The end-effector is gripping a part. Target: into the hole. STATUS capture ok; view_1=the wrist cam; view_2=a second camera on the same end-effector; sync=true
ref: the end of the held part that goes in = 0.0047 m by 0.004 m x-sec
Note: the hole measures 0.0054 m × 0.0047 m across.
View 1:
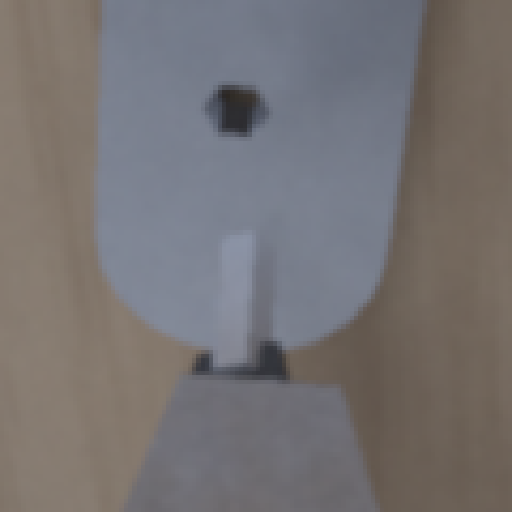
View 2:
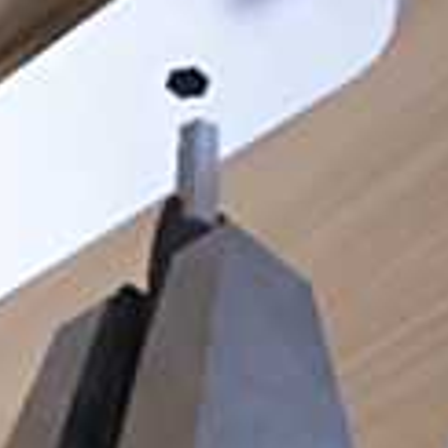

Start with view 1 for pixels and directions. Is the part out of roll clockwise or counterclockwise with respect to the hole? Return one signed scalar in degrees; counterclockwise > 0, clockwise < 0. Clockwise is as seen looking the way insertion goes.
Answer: 19
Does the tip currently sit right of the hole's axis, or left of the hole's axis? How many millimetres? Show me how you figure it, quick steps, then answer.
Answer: Tip at [247, 252], hole at [236, 110]
Gap along the axis ≈ 12.3 mm
Pushed straight in, it lands at [258, 157]
Its miss has a component of 27.3 px right
Scale that way ≈ 12.61 px/mm
Offset = 27.3 / 12.61 = 2.2 mm
Final answer: right, 2.2 mm
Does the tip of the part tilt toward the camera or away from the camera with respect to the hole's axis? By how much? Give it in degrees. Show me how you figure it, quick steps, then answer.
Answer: If it were straight, the part would be seen about 39° from end-on
It's seen about 41° from end-on
Its rear end leans 41 - 39 = 2° away from the camera, so its tip points toward the camera
Final answer: toward, 2°
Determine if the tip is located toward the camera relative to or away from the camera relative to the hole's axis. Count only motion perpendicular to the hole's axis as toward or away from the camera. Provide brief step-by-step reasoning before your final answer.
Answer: View 1: tip at [247, 252], hole at [236, 110]
View 2: tip at [199, 133], hole at [187, 83]
Let g be the gap along the axis, d the offset away from view 1's camera, and s the offset to the right in view 1
s ≈ 2.2 mm
In view 1 it looks 10.5 mm out along the axis: 0.57 g + 0.82 d - 0.01 s = 10.5
In view 2 it looks 4.9 mm out along the axis: 0.68 g - 0.52 d - 0.52 s = 4.9
Solving: g = 12.2 mm, d = 4.3 mm
Final answer: away
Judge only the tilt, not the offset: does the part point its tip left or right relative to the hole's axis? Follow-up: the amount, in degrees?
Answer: left, 2°
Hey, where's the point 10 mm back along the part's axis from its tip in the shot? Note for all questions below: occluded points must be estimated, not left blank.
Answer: [241, 342]
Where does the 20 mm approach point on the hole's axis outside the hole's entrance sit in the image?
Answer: [215, 270]
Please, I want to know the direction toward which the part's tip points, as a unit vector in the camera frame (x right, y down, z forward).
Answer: [0.10, -0.70, 0.70]
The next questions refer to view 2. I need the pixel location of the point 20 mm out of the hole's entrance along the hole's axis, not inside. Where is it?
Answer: [178, 218]
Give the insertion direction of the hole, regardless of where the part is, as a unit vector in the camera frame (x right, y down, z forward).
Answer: [0.11, -0.74, 0.66]
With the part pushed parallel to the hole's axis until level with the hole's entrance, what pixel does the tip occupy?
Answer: [204, 52]
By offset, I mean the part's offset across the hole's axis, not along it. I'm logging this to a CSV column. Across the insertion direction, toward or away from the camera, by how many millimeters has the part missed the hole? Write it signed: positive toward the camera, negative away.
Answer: 4.5
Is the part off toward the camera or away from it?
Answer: toward
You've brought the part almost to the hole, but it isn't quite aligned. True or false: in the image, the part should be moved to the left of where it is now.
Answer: True
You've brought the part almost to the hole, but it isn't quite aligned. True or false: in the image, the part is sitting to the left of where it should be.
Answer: False
